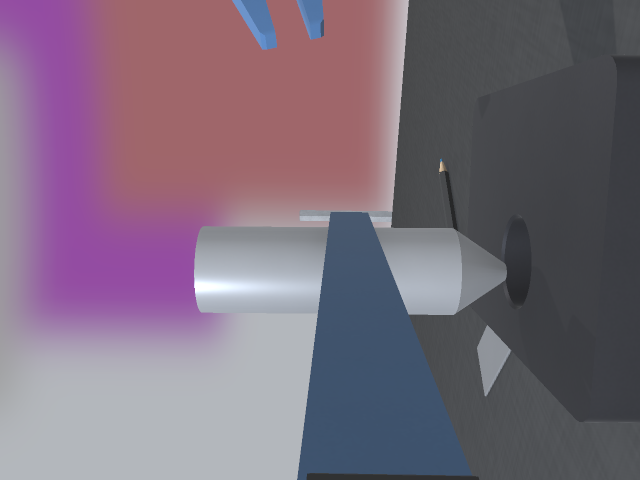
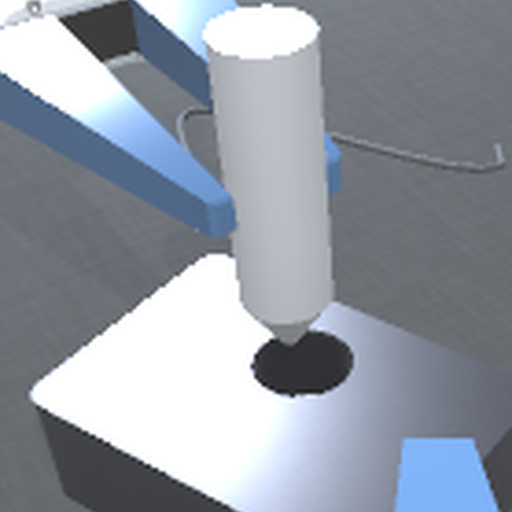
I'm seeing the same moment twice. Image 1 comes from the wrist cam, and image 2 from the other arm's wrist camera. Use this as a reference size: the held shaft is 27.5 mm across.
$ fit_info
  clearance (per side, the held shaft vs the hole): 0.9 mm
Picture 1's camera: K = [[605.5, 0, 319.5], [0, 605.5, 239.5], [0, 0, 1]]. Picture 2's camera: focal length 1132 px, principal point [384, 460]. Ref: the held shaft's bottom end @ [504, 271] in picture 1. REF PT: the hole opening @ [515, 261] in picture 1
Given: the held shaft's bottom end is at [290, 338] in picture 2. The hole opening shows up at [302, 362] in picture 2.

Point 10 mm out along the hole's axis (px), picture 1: [484, 261]
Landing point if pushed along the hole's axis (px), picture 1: [520, 272]
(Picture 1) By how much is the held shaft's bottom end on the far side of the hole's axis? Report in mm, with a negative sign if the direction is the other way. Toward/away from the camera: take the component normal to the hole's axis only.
-5.4
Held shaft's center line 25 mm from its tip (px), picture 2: [283, 270]
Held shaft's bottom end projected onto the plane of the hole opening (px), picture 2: [291, 351]
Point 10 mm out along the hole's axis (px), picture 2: [300, 336]
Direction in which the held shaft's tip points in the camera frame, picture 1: [1.00, 0.01, -0.01]
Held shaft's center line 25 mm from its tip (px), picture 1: [425, 271]
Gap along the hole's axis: 5.2 mm
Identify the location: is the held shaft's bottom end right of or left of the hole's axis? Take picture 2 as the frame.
Left
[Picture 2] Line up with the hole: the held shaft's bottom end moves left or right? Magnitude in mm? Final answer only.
3.0 mm right
